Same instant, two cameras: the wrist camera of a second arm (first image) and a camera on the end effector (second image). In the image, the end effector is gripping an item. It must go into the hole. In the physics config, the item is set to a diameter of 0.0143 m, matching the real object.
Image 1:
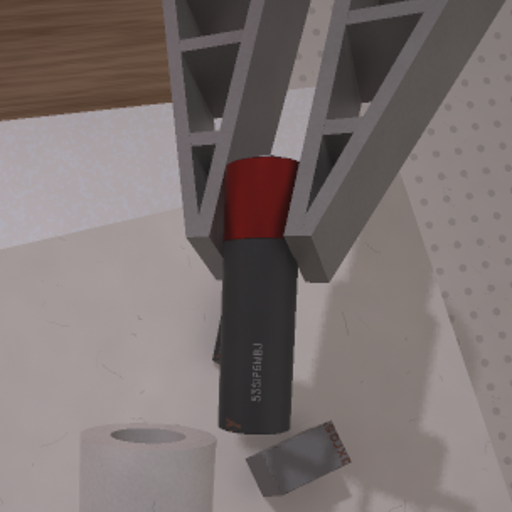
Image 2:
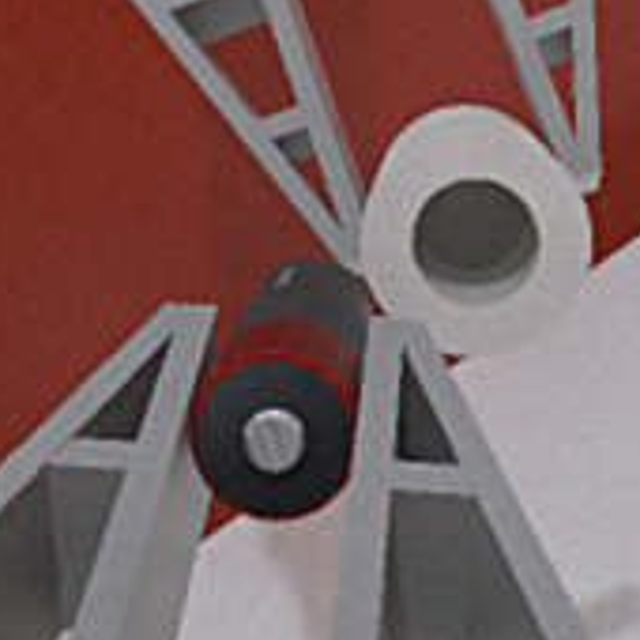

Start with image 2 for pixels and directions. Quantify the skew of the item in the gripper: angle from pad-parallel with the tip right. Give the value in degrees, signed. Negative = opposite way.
-2
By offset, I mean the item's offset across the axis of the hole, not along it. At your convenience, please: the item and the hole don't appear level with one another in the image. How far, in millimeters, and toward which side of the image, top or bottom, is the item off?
Toward the bottom, 9 mm
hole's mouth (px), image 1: (148, 435)
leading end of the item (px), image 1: (253, 428)
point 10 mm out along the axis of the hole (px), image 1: (149, 386)
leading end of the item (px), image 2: (312, 316)
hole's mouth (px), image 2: (475, 242)
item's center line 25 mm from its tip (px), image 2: (297, 366)
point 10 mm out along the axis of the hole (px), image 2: (477, 255)
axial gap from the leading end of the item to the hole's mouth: 2 mm
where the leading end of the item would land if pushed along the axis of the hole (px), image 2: (314, 313)
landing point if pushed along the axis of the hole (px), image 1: (253, 439)
